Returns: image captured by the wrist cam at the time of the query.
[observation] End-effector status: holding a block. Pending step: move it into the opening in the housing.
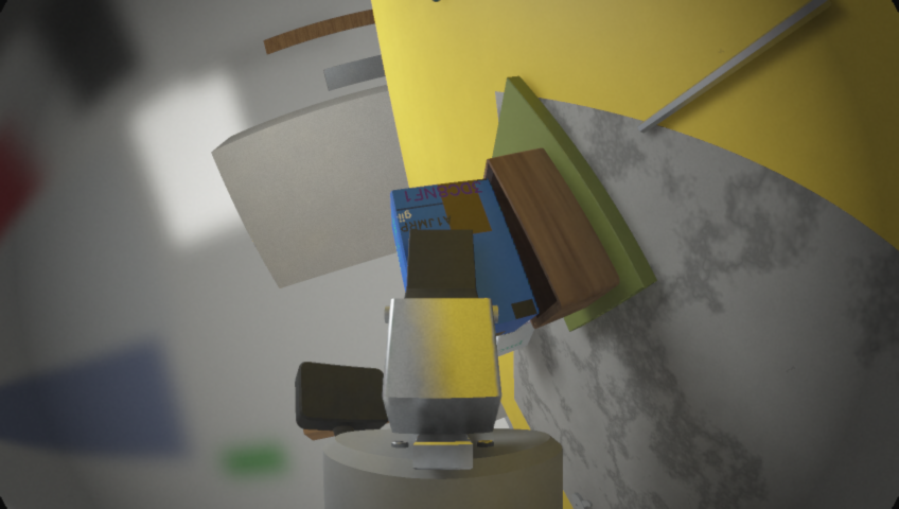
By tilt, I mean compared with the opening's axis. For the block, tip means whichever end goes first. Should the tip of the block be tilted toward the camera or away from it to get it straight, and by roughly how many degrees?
Toward the camera, 4°
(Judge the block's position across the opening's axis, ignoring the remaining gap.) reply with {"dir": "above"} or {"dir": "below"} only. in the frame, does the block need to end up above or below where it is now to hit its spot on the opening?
{"dir": "above"}
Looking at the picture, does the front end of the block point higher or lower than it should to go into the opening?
lower
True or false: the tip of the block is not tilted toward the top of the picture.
True
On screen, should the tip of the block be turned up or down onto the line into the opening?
up
